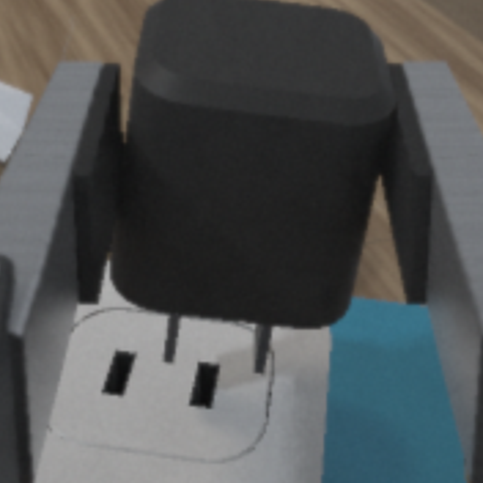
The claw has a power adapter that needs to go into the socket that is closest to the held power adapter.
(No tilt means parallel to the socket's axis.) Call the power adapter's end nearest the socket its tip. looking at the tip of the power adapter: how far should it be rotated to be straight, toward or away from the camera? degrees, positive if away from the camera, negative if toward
-3°
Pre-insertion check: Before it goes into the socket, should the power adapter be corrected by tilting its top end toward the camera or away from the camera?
Its top end should be tilted 3° away from the camera.
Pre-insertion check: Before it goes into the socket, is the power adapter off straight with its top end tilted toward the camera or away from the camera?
Its top end is tilted 3° toward the camera.
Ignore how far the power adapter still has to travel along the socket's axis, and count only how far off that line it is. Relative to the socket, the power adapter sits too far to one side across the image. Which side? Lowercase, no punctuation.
right
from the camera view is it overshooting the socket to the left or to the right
to the right
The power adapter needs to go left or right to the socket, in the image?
Left
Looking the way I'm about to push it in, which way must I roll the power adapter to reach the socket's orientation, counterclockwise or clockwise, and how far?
Clockwise, 7°.
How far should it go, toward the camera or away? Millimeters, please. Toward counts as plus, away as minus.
-2.0 mm
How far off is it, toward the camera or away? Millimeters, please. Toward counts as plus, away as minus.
+2.0 mm
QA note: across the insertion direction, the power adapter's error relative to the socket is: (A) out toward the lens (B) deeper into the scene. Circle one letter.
A
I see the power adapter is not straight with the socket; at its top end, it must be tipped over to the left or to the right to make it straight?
It must be tipped to the left.
